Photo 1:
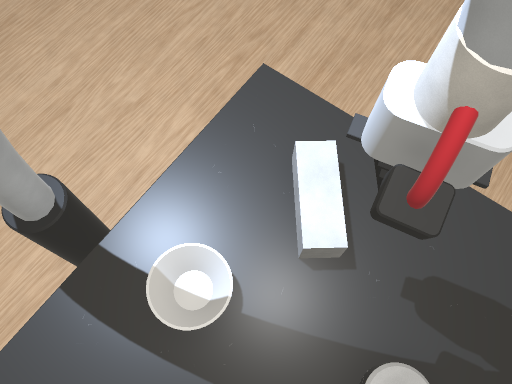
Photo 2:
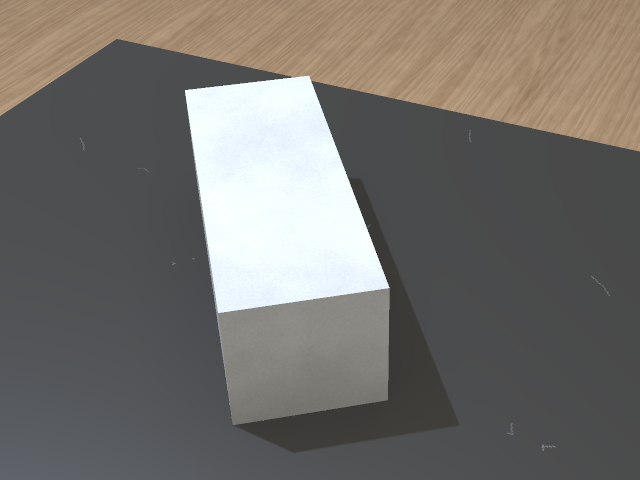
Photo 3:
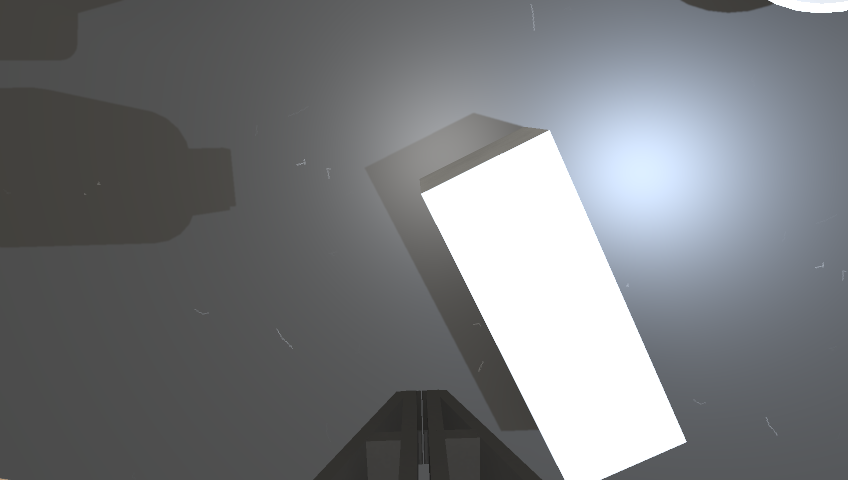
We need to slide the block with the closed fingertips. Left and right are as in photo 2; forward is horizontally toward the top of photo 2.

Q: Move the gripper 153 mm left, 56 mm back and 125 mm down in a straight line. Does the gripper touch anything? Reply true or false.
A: false
